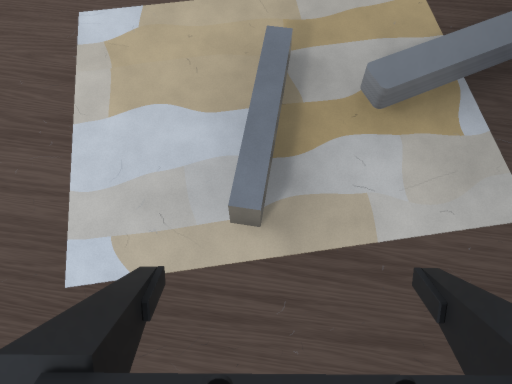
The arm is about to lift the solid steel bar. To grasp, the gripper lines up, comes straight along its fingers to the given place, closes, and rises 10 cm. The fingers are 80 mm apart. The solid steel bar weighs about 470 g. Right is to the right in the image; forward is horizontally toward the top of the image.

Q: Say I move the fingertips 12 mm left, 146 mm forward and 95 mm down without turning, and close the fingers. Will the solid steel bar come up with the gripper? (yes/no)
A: yes

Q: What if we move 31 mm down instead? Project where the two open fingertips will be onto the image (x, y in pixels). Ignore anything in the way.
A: (179, 299) and (387, 300)

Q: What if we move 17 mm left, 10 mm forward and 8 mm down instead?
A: (124, 253) and (352, 255)

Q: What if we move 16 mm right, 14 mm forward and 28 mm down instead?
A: (222, 262) and (426, 263)

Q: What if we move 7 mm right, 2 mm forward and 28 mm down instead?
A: (198, 291) and (407, 292)

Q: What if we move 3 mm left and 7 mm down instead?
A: (159, 281) and (395, 283)

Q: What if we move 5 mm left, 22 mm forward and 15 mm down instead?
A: (164, 230) and (377, 231)

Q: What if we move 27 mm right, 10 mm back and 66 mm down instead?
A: (250, 342) and (430, 343)
